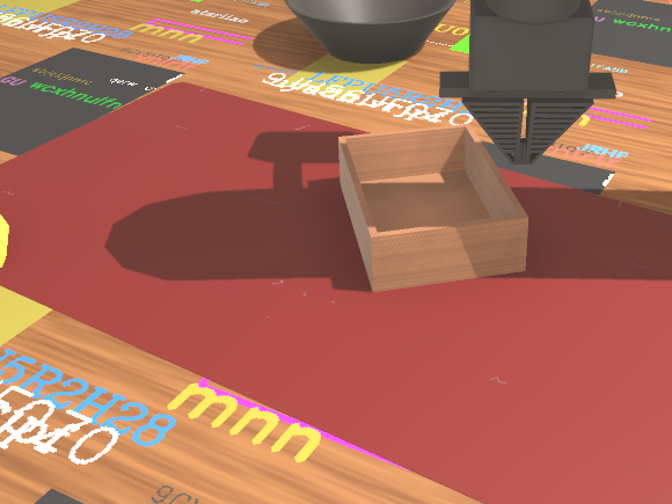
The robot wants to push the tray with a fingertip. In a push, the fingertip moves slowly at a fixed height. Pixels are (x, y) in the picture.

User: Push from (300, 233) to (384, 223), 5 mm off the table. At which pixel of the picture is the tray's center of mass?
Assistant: (426, 207)

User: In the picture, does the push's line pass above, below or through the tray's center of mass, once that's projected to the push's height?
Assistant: Through it

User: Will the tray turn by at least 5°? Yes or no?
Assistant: No
